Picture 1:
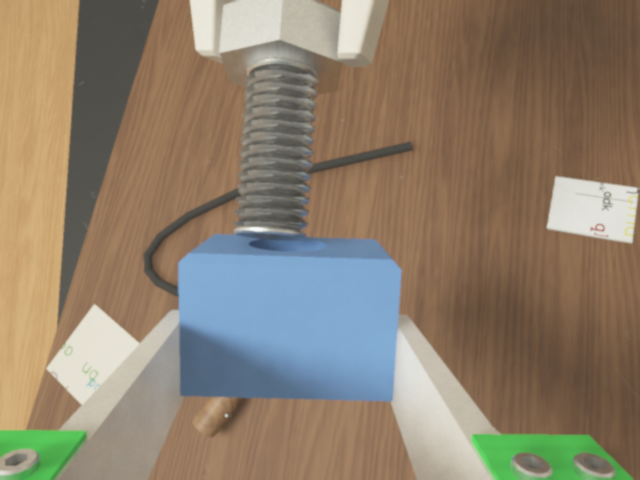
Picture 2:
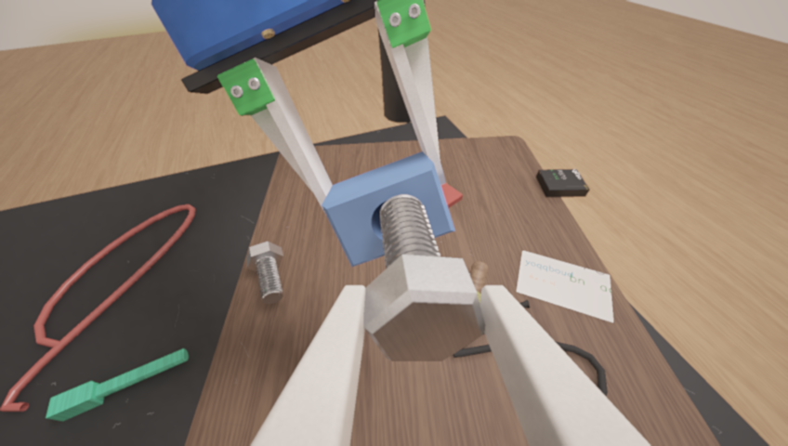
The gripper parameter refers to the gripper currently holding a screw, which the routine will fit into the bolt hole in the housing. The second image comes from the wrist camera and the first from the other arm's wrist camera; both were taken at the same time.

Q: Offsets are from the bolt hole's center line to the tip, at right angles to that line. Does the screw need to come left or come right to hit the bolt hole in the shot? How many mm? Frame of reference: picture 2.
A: Left, 3.8 mm
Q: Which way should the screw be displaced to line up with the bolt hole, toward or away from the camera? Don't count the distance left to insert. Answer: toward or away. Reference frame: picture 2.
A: away
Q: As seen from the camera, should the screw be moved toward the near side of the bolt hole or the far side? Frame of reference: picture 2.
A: far
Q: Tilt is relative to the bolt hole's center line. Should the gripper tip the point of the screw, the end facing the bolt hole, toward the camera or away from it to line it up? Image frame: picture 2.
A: Away from it
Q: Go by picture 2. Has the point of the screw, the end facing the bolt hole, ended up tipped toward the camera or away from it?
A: Toward the camera
